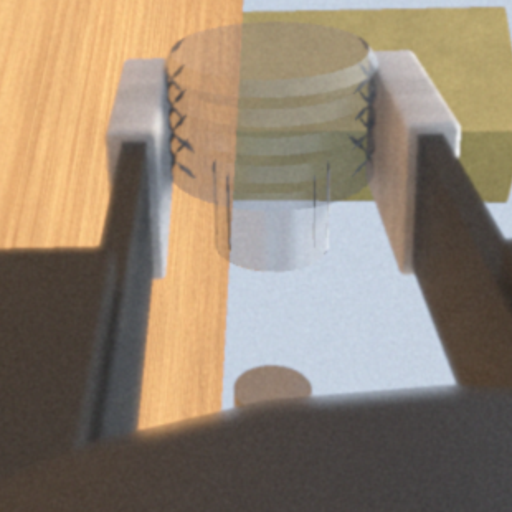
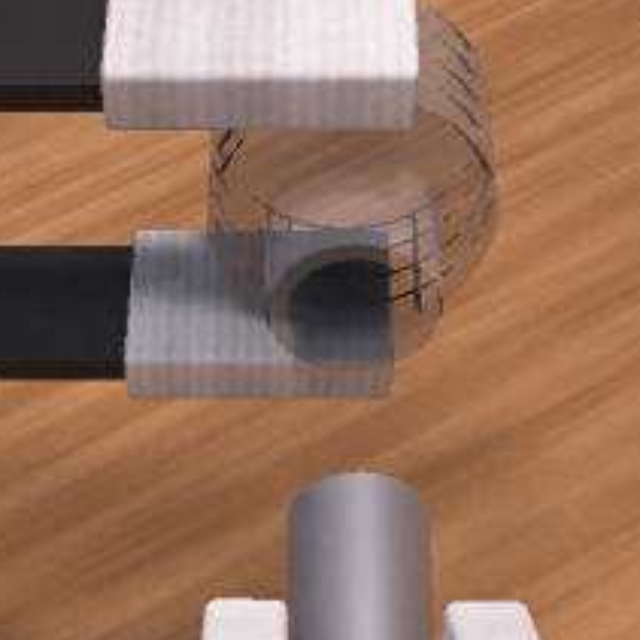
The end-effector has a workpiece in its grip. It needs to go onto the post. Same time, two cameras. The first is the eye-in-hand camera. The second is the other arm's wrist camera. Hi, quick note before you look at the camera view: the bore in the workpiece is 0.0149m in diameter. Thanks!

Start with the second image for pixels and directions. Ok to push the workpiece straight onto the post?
Yes. It's lined up and straight, so push it straight on.
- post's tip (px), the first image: [272, 388]
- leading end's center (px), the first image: [271, 243]
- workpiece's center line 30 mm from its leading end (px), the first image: [269, 80]
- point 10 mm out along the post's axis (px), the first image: [272, 341]
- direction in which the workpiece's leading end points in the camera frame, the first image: [0.04, 0.94, 0.33]
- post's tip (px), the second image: [358, 519]
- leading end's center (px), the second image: [353, 310]
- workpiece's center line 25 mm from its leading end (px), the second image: [350, 161]
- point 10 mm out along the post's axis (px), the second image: [356, 445]
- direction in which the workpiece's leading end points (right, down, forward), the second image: [-0.04, 0.83, -0.56]
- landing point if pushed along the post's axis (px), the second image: [357, 519]
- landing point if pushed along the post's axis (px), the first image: [272, 388]
